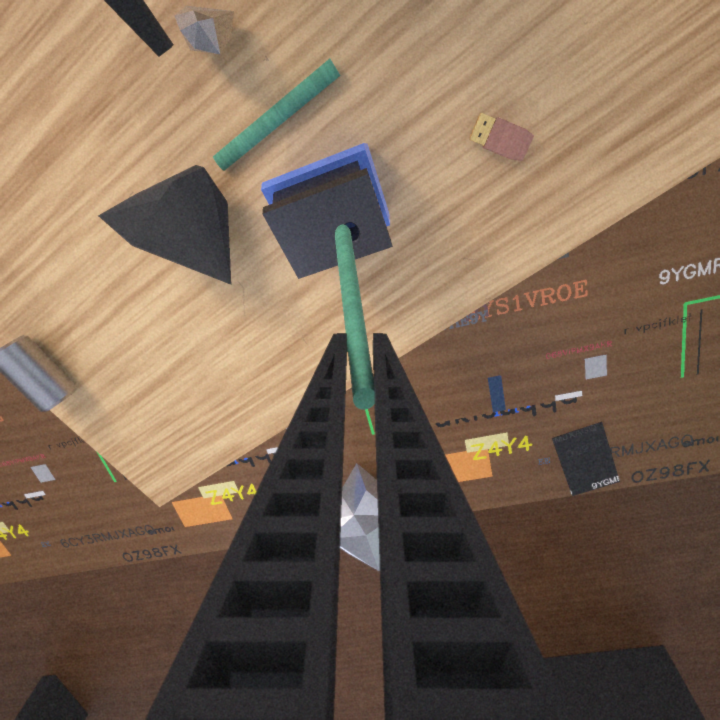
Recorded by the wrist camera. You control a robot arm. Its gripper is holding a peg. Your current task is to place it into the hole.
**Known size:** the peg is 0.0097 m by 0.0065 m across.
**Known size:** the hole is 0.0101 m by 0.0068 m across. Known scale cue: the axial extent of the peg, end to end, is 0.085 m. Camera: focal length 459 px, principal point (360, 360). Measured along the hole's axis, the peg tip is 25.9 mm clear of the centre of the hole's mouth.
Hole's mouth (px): (351, 232)
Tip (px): (342, 235)
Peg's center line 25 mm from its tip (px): (347, 272)
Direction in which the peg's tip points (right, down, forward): [-0.10, -0.72, 0.68]
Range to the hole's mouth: 22.2 cm
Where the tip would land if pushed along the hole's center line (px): (339, 203)

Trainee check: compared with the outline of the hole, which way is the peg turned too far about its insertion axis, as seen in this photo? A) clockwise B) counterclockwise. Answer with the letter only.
A

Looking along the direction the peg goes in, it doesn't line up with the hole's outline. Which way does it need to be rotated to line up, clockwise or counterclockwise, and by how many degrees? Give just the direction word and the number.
counterclockwise 19

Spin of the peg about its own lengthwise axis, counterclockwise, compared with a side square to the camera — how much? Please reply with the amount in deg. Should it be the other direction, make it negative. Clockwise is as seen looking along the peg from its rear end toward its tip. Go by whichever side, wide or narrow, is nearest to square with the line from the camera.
-5

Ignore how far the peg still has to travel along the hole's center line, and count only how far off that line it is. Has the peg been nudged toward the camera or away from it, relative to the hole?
Toward it

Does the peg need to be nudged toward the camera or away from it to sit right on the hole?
Away from it
